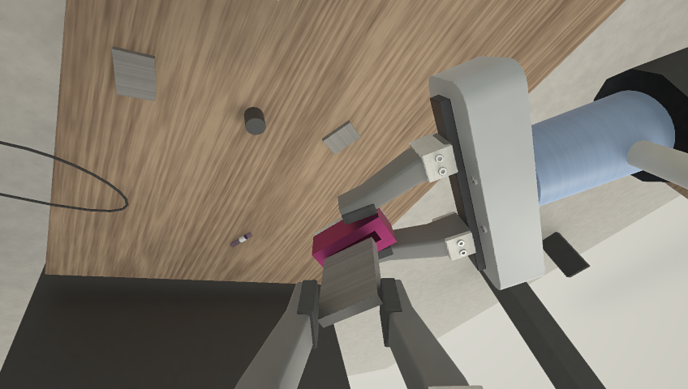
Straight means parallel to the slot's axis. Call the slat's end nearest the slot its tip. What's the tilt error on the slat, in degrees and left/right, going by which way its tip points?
3° right
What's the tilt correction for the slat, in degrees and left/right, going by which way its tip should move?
3° left
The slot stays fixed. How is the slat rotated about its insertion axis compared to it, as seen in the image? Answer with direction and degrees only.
clockwise 3 degrees
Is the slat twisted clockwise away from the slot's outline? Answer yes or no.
Yes
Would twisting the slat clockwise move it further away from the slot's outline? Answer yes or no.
Yes
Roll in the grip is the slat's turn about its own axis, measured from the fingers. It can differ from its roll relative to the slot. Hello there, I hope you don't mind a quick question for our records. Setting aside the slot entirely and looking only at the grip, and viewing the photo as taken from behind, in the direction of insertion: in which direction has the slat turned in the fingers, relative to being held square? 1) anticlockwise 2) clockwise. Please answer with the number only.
1
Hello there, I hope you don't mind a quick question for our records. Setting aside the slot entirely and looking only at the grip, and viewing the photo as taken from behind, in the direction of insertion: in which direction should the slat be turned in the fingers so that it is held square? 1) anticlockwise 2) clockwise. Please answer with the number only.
2
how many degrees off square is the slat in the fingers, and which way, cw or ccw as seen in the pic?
29° ccw
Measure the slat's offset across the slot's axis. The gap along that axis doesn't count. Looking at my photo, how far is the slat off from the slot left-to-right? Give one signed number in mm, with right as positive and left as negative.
-2.4 mm
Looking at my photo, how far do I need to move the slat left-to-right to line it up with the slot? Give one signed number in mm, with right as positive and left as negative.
+2.4 mm
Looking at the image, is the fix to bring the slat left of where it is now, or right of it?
The fix is to bring it right.
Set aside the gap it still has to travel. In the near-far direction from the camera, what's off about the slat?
It's too far from the camera.
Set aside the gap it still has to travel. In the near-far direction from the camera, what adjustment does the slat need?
Move it nearer the camera.
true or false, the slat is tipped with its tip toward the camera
false
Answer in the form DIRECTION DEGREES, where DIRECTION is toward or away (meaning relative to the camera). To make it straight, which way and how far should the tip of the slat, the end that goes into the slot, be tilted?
toward 2
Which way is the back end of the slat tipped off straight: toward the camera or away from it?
The back end is tipped toward the camera.
